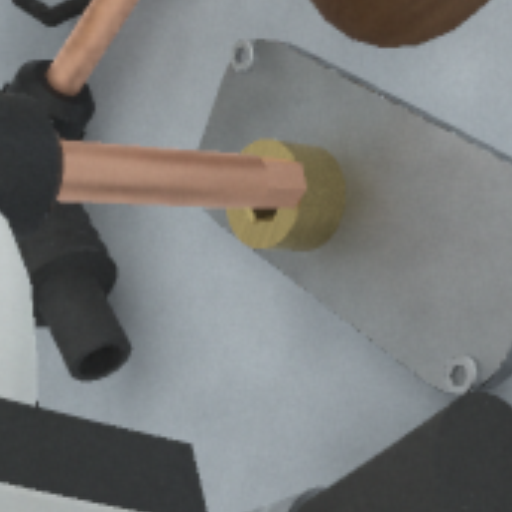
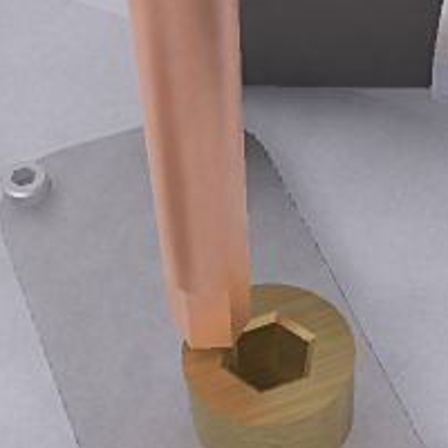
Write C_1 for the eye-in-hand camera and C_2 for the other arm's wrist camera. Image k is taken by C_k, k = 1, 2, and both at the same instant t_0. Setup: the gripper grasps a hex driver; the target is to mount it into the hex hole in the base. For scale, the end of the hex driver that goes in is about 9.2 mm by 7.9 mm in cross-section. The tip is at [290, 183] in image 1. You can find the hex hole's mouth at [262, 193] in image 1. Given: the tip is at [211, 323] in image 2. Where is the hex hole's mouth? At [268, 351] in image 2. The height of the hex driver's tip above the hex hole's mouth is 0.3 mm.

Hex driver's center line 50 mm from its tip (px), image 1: [54, 170]
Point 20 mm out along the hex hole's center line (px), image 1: [179, 185]
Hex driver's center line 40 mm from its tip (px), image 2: [183, 12]
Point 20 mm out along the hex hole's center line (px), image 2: [258, 226]
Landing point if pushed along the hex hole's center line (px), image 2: [211, 324]
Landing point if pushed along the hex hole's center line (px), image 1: [292, 183]
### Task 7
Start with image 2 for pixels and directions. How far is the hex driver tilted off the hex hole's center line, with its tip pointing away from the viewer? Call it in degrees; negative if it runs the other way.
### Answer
-1
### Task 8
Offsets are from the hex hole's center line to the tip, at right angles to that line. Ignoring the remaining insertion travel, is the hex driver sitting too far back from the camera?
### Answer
Yes.
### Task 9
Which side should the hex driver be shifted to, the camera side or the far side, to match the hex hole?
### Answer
The camera side, 4.6 mm.
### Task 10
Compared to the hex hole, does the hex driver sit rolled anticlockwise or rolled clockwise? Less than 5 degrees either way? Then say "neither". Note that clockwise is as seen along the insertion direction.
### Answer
Clockwise
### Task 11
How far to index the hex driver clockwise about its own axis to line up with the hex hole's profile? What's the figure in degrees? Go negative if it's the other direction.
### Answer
-18
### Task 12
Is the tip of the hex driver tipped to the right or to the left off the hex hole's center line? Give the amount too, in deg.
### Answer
Left, 2 degrees
